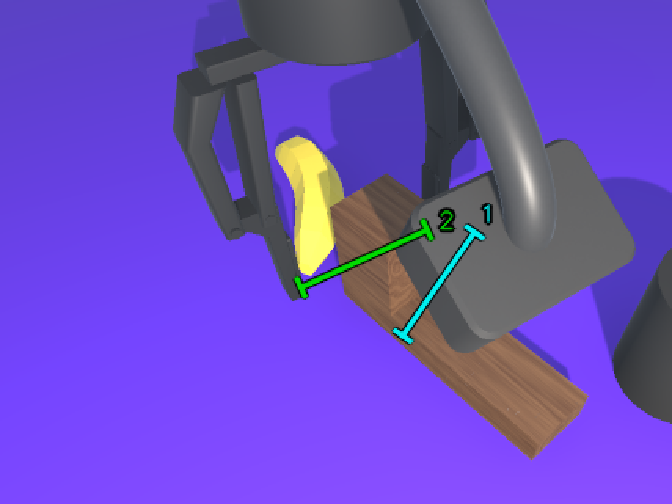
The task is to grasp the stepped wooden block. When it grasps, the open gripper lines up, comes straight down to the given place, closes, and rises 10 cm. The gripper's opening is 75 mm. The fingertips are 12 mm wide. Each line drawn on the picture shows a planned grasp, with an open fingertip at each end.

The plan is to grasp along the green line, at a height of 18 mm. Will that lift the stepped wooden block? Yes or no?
Yes
